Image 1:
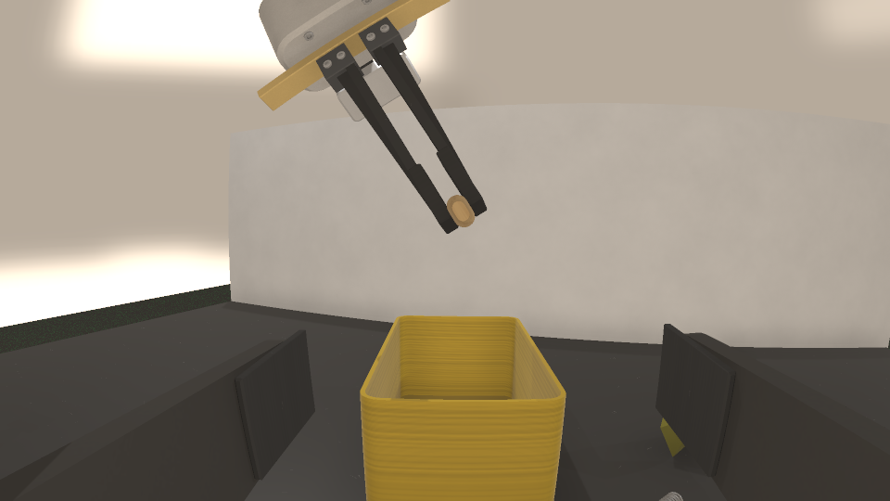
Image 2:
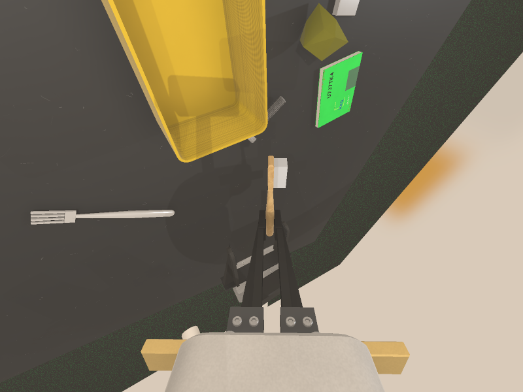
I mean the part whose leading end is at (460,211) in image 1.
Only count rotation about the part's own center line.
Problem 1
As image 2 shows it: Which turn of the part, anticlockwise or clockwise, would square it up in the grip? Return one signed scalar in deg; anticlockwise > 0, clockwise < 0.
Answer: 0
